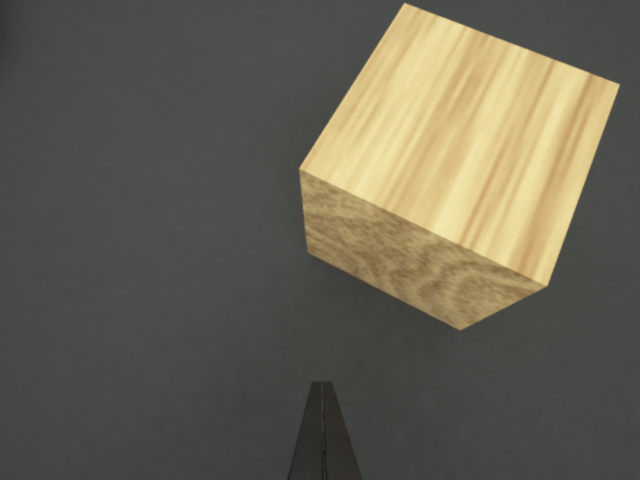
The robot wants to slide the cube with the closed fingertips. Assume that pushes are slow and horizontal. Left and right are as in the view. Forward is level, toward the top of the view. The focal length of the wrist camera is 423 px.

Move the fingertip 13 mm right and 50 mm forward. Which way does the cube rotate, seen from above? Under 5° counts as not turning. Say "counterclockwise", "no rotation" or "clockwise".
clockwise
